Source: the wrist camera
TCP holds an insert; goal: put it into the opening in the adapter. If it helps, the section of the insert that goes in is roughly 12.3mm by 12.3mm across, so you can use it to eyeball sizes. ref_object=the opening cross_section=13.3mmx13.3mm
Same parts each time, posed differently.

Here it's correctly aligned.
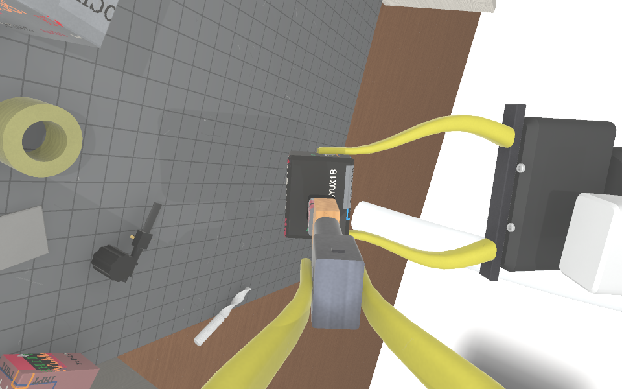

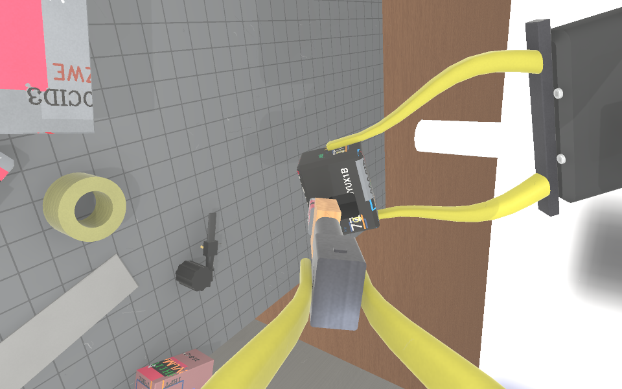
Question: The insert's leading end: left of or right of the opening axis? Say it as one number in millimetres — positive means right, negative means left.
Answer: -11
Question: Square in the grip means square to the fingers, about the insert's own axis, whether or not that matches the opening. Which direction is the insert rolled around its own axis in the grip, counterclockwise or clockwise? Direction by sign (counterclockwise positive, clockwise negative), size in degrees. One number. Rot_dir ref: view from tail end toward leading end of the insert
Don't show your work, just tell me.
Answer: -3
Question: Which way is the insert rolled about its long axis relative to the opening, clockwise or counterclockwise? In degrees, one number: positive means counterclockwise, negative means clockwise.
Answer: -22
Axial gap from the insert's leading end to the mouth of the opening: 5 mm

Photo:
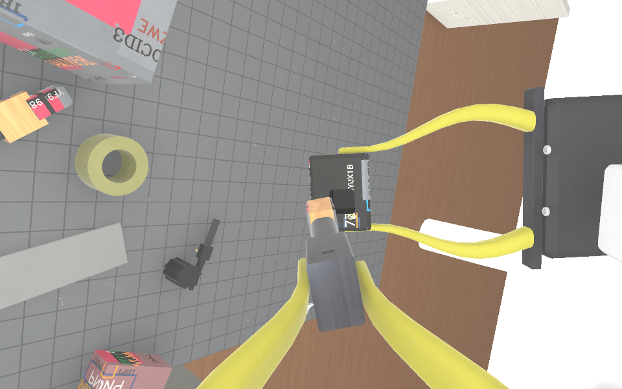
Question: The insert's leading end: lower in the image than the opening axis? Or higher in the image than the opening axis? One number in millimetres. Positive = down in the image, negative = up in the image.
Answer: 1
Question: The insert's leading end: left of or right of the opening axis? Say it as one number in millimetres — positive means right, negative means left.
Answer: -8
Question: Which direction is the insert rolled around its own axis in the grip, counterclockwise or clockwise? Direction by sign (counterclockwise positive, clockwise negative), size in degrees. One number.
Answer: 14
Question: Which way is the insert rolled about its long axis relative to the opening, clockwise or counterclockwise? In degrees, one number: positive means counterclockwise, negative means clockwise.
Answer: 7
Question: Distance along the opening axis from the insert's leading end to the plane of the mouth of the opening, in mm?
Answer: Can't tell exactly from nearly end-on: roughly 10 to 32 mm. A side view would help.

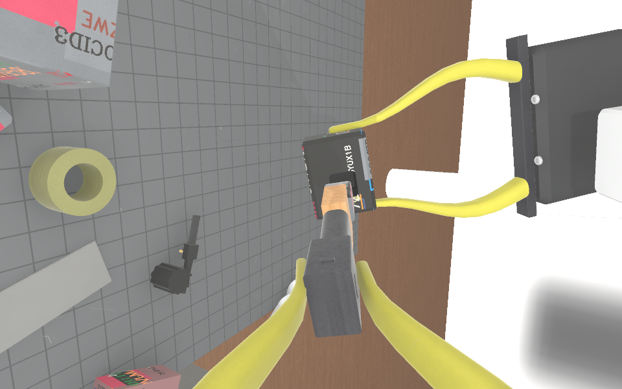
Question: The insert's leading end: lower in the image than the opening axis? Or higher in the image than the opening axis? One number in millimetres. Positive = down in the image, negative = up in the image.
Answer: 1
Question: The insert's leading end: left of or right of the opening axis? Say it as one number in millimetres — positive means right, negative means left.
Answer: -3
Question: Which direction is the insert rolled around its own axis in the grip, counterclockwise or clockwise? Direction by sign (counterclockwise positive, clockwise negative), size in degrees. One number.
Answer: 14
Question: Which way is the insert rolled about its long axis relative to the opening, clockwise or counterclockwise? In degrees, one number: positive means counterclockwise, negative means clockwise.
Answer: -1
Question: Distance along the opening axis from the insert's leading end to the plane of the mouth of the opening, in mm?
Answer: Can't tell exactly from nearly end-on: roughly 1 to 22 mm. A side view would help.

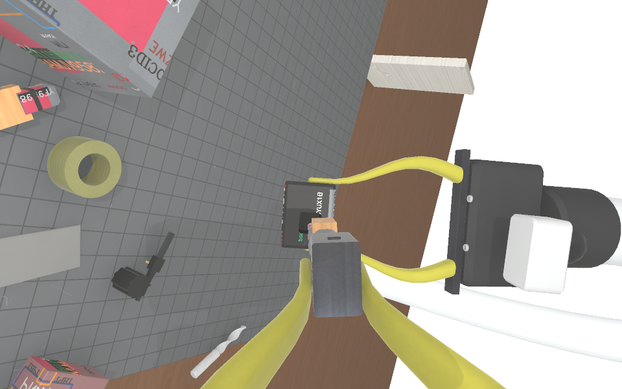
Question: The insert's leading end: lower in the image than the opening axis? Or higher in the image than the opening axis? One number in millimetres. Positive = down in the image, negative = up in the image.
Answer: 0
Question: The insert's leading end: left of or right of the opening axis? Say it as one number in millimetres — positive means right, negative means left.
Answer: 3
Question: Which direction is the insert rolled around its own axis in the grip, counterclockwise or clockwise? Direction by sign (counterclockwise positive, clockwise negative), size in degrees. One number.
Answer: 5
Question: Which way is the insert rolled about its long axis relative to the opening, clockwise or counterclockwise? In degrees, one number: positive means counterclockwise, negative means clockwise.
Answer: 6
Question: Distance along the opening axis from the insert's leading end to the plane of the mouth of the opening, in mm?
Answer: Can't tell exactly from nearly end-on: roughly 38 to 63 mm. A side view would help.

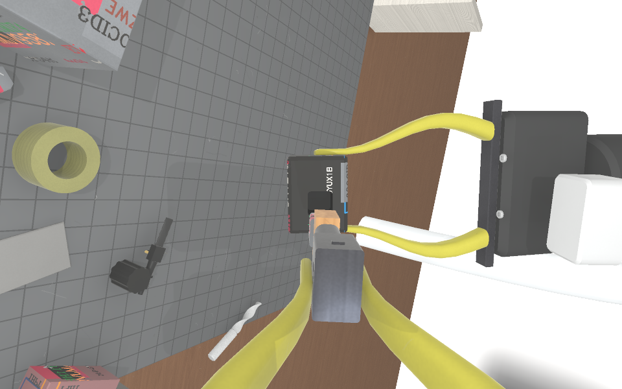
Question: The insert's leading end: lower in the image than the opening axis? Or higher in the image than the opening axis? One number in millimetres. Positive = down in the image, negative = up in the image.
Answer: 7
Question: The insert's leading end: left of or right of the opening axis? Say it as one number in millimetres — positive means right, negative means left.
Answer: 0
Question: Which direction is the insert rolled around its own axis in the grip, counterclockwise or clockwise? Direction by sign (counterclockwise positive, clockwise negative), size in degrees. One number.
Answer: 0
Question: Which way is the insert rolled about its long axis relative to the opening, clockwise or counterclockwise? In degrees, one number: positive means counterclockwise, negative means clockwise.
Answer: -4
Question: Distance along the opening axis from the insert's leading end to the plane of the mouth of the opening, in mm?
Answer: Can't tell exactly from nearly end-on: roughly 7 to 29 mm. A side view would help.

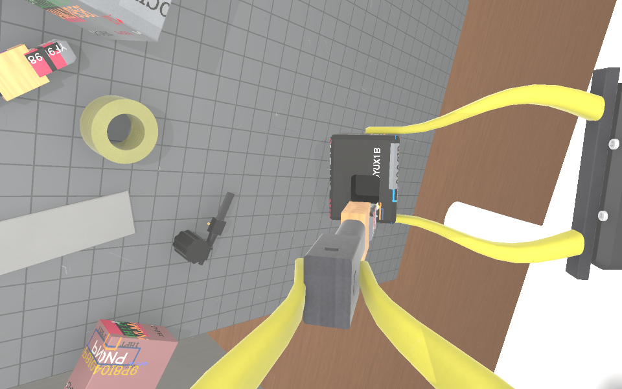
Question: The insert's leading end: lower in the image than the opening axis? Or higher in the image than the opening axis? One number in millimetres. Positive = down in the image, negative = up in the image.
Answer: 12
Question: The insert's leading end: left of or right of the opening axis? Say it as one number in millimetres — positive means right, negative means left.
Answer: 0
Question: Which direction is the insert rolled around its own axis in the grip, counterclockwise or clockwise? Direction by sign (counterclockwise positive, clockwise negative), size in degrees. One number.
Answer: 3
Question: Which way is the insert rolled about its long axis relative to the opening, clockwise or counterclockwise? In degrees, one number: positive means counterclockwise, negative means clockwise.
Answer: 0
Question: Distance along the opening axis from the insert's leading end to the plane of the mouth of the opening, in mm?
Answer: Can't tell exactly from nearly end-on: roughly 0 to 8 mm. A side view would help.
